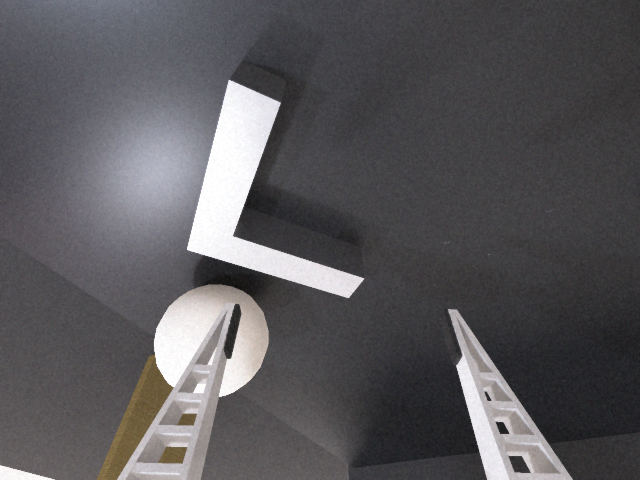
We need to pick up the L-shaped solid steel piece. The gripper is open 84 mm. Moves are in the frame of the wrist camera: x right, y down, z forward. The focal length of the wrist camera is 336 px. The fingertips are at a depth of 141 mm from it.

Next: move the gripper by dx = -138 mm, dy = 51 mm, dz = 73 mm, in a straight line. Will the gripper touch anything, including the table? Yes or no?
Yes

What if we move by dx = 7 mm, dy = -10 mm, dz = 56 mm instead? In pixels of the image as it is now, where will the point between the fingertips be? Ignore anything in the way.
(347, 274)

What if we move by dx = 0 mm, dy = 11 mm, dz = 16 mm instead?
(338, 328)
